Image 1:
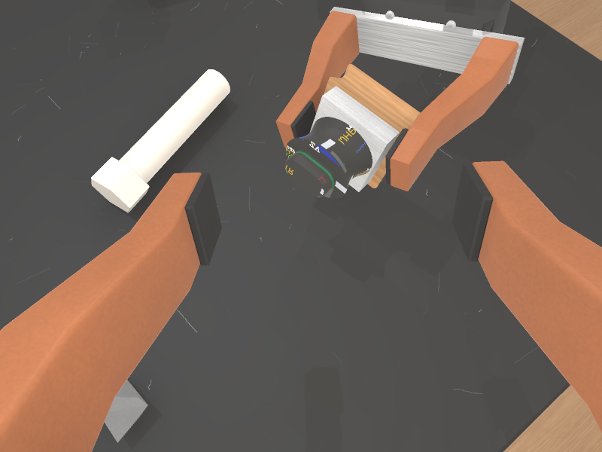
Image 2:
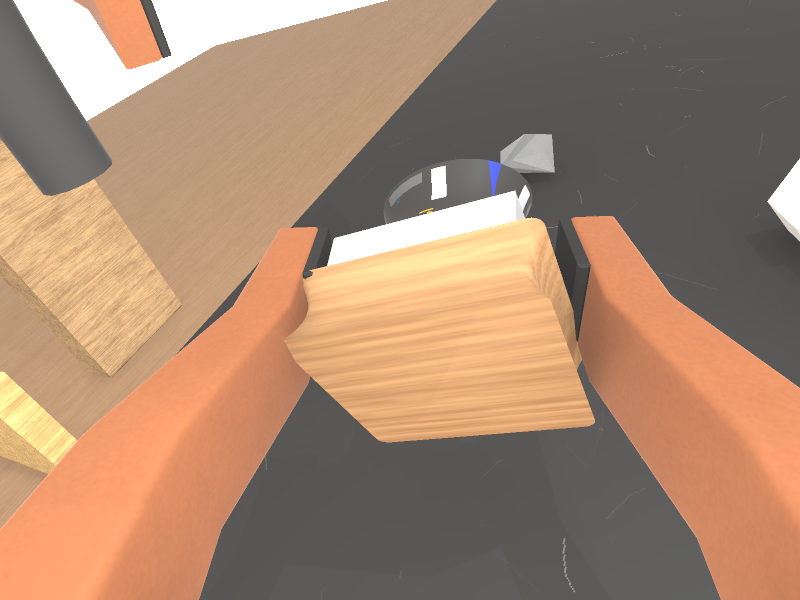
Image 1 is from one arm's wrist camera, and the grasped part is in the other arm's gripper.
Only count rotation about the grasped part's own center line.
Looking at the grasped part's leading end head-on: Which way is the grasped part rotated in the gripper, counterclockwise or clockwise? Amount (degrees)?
Clockwise, 20°
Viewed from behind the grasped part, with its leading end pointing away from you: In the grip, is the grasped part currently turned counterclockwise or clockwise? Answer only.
Counterclockwise
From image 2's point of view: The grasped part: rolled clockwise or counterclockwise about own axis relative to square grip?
Counterclockwise
